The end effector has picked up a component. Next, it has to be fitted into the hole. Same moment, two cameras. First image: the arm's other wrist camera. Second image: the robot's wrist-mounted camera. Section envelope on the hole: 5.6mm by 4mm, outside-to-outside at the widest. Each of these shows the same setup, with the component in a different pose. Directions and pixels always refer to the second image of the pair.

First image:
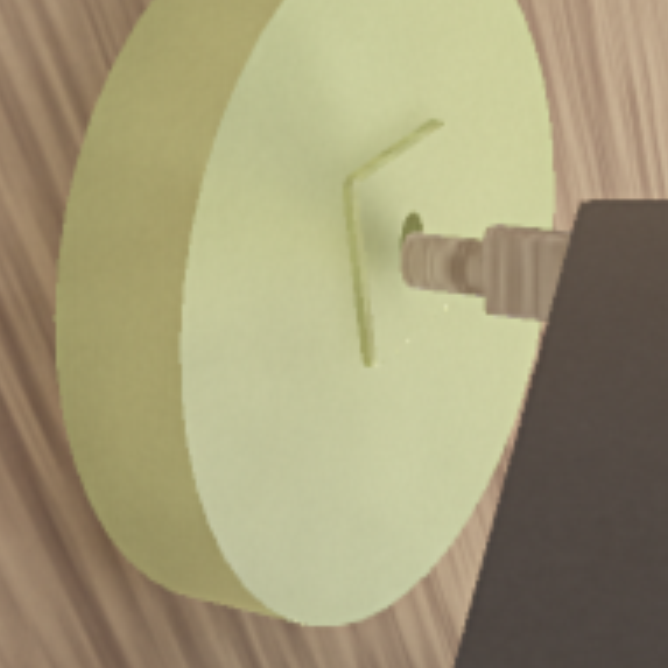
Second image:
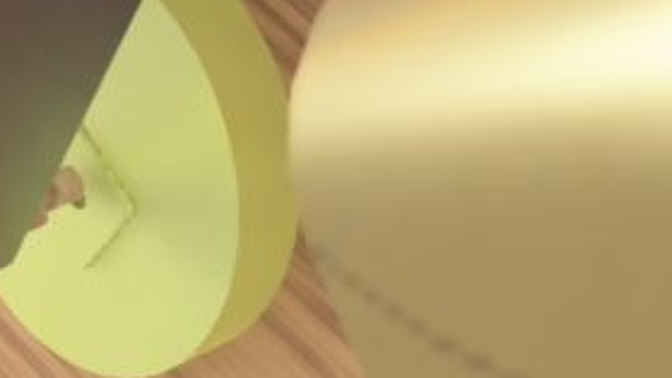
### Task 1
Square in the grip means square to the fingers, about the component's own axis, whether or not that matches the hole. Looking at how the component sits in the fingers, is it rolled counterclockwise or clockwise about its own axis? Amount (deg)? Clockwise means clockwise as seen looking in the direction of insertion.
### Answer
Clockwise, 12°

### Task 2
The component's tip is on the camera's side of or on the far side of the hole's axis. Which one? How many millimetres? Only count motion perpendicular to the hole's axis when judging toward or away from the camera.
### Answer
Camera's side, 3 mm

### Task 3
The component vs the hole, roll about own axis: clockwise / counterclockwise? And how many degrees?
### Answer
Clockwise, 13°

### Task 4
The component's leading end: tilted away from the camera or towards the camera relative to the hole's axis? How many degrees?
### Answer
Away, 4°

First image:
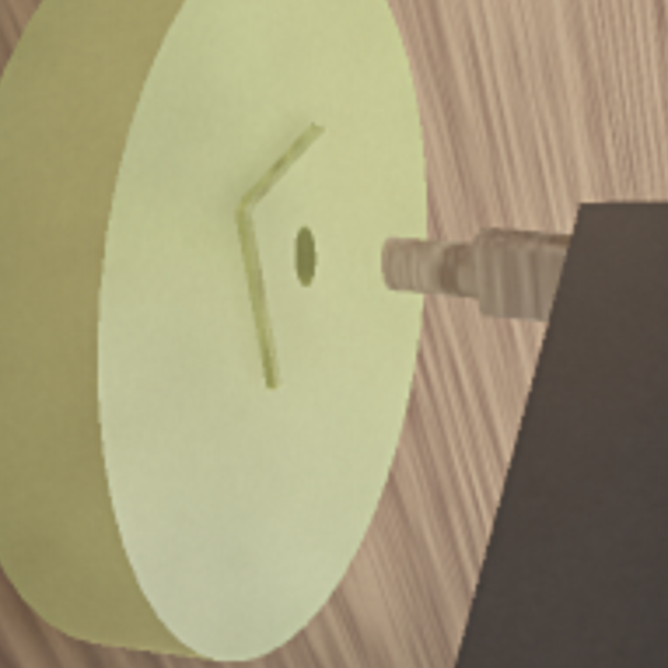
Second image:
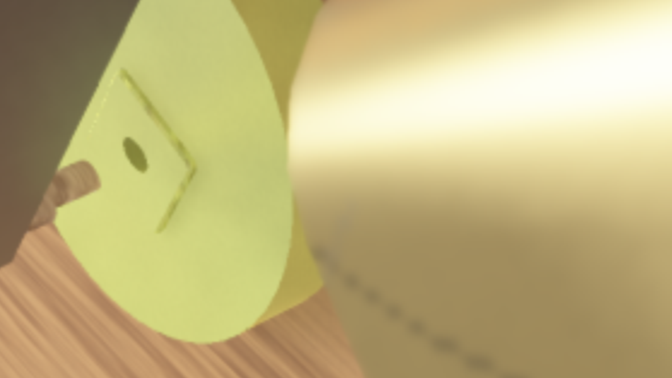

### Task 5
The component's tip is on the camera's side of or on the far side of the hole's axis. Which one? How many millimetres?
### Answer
0 mm

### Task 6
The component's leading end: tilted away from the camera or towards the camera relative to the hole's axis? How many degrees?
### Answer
0°

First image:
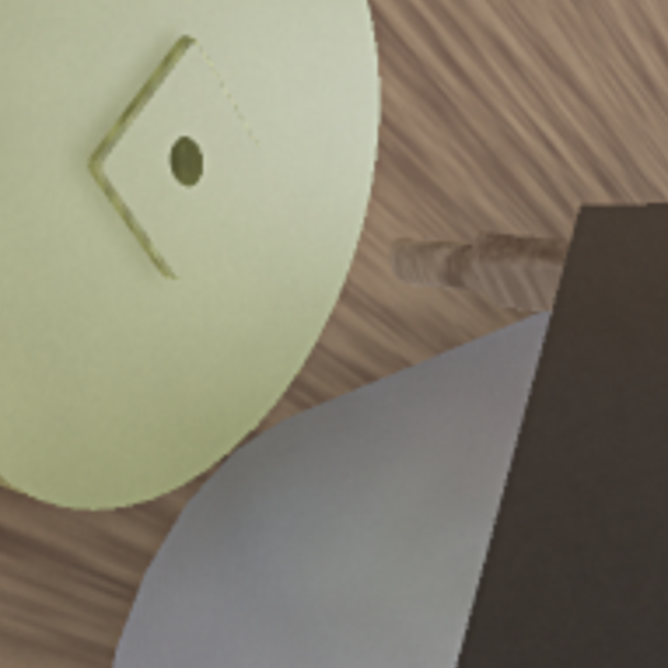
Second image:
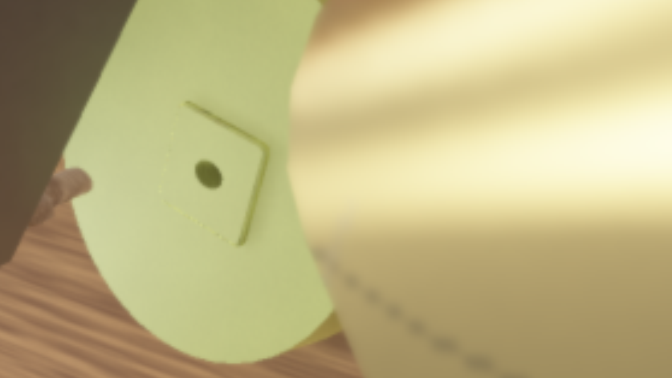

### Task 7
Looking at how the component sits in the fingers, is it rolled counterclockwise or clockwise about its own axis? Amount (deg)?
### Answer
Counterclockwise, 30°

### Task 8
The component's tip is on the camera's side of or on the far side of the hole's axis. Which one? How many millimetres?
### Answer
Camera's side, 2 mm

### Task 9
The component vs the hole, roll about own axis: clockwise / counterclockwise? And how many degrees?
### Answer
0°

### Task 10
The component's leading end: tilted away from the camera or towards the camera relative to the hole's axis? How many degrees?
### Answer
Towards, 3°

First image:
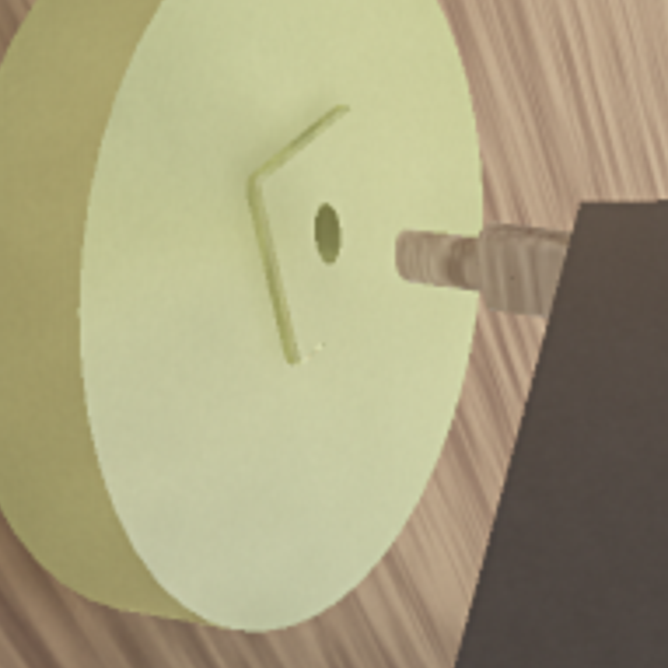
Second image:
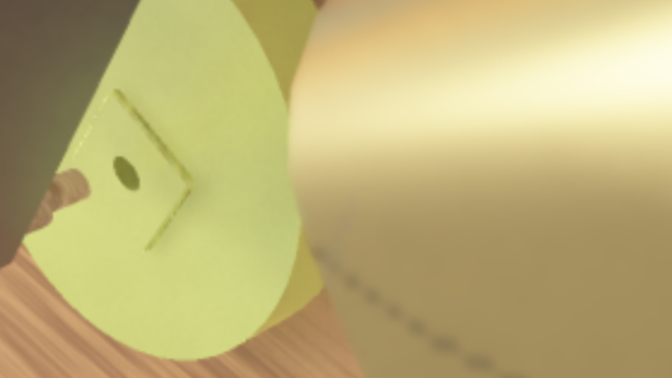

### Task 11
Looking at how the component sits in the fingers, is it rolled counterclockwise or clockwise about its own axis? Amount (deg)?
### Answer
Counterclockwise, 4°

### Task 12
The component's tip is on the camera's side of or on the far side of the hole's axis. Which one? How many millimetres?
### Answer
Far side, 2 mm

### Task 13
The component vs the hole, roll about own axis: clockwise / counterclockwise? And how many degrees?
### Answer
Clockwise, 1°

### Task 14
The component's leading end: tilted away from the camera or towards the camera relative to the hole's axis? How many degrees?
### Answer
Away, 1°

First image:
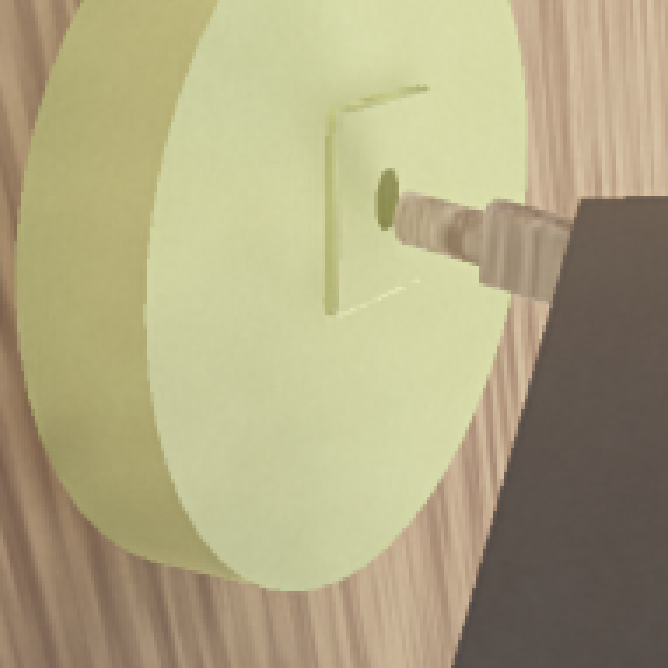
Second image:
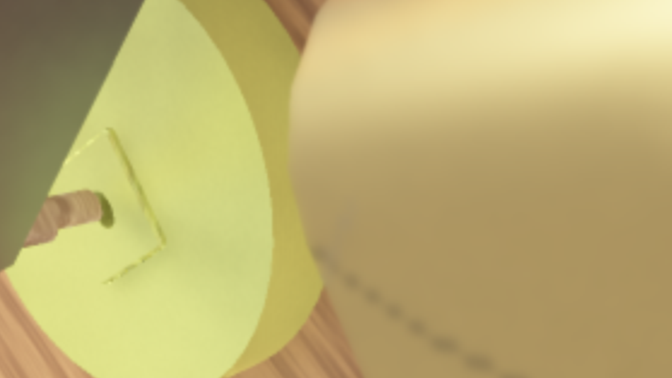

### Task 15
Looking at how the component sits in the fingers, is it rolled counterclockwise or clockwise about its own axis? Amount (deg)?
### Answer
Counterclockwise, 1°

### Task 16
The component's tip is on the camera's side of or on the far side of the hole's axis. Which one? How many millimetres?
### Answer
Camera's side, 2 mm

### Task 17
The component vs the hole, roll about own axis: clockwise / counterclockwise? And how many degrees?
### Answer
Counterclockwise, 12°

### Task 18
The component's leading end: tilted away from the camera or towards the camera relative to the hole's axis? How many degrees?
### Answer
Towards, 1°

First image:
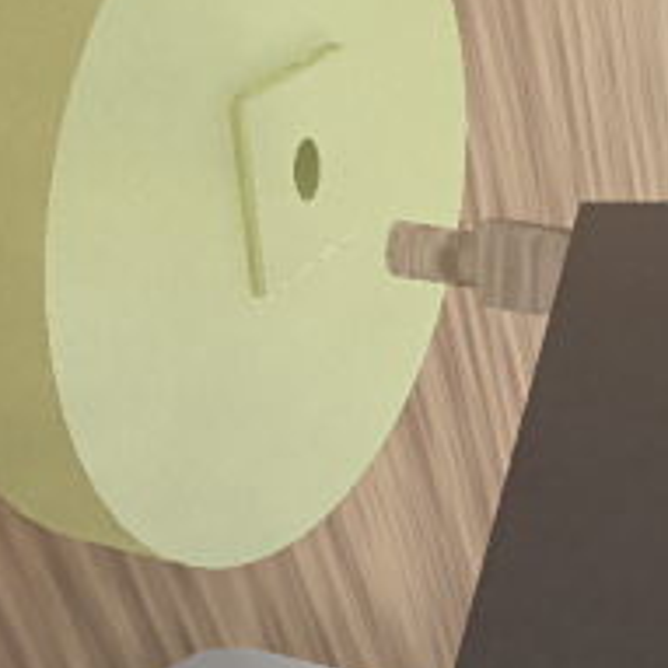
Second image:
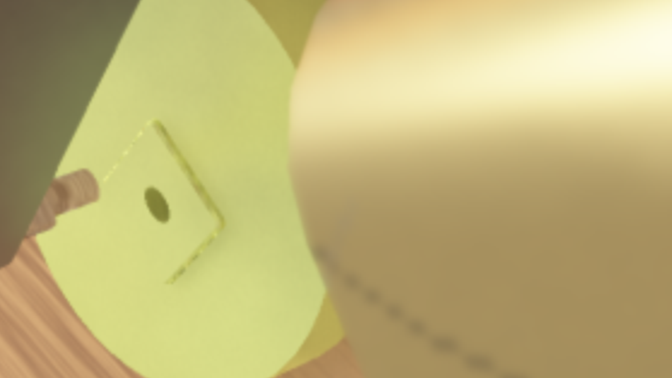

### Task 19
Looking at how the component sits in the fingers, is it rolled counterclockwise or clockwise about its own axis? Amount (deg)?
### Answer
Clockwise, 7°

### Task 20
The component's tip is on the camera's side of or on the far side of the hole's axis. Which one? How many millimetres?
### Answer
Far side, 2 mm

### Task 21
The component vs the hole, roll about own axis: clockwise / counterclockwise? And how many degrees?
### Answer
Clockwise, 7°

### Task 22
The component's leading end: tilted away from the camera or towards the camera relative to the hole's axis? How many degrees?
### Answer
Towards, 5°
